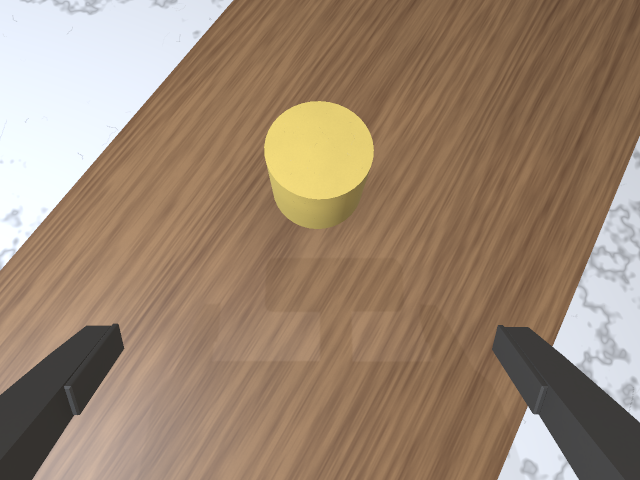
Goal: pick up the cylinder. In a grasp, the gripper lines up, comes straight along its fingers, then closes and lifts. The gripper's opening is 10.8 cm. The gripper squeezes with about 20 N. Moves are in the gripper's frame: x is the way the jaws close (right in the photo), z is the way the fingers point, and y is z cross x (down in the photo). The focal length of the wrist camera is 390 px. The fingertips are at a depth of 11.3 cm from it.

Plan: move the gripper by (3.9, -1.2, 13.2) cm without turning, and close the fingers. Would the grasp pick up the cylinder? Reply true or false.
false

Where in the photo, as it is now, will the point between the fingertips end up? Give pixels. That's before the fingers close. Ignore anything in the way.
(377, 179)

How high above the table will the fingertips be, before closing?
4.3 cm
